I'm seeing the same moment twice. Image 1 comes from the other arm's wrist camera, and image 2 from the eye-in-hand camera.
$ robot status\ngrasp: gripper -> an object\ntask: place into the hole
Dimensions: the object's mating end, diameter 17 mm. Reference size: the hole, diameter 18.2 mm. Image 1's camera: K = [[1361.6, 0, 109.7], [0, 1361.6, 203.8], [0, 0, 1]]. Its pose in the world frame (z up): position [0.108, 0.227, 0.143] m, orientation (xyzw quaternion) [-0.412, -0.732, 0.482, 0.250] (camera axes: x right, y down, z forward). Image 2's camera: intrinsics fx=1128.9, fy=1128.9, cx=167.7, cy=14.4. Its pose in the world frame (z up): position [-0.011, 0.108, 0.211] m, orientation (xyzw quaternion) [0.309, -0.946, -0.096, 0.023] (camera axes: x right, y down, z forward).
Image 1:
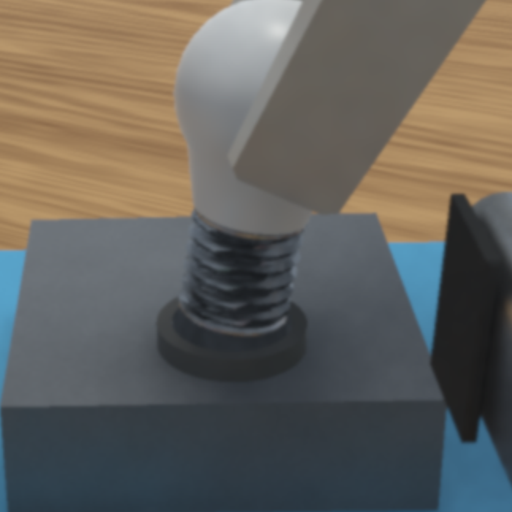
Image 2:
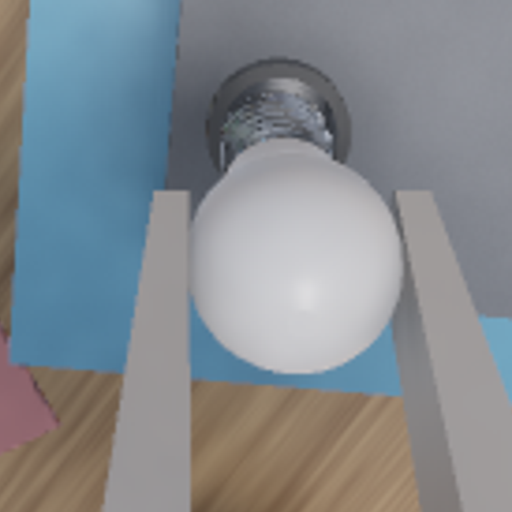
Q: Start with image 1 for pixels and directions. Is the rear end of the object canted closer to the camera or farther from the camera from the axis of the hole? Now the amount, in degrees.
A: 1.2 deg farther
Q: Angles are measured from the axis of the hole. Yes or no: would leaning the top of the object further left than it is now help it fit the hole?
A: yes
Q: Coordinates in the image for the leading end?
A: (232, 311)
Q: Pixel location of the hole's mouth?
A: (231, 321)
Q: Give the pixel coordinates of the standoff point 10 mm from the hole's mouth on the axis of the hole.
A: (232, 262)
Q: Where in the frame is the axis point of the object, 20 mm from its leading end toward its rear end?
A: (253, 190)
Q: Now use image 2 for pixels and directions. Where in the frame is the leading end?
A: (273, 138)
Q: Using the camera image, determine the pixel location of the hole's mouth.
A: (279, 134)
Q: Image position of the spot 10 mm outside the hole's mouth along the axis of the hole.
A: (284, 154)
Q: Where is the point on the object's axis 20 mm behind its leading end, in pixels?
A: (284, 202)
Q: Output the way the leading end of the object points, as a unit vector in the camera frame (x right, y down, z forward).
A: [0.02, -0.34, 0.94]
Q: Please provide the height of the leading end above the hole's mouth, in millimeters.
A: 2.2
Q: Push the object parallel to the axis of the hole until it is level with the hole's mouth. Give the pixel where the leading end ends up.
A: (272, 134)
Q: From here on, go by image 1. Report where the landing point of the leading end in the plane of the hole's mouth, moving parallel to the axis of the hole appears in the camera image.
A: (232, 324)
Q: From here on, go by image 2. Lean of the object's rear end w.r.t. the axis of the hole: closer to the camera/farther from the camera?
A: Farther
